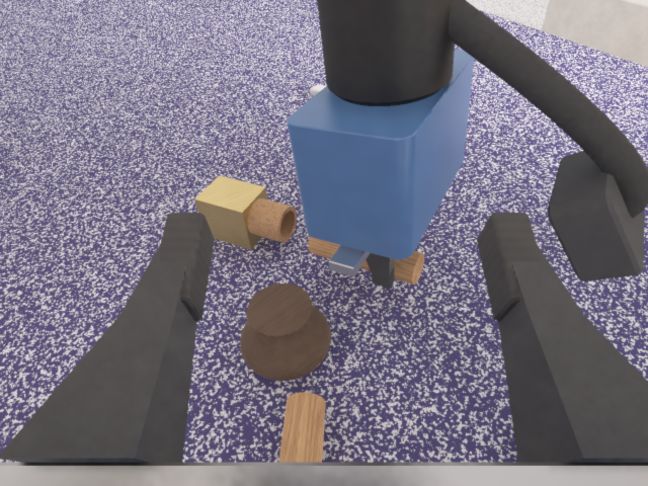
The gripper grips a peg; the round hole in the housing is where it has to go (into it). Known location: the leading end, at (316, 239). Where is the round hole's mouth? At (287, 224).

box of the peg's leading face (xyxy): [308, 224, 323, 253]
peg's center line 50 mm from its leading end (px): (385, 259)
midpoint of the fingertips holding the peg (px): (392, 266)
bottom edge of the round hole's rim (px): (283, 238)
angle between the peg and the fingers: 90 degrees
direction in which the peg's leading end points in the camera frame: [-0.86, -0.25, 0.45]
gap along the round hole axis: 25.3 mm
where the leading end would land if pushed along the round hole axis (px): (283, 229)
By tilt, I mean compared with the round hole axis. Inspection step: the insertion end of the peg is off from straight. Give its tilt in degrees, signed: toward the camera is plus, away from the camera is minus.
-6°
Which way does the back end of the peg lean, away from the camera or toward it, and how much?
Toward the camera, 6 degrees.
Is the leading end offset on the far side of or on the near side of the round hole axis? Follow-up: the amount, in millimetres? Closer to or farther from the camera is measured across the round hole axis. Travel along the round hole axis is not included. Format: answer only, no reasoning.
near side, 4.5 mm
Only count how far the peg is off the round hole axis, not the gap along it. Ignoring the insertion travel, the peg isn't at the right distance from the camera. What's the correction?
Move it farther from the camera.
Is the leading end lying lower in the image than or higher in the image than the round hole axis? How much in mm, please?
lower, 4.4 mm
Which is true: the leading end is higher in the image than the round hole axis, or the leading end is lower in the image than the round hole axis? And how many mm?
lower, 4.4 mm
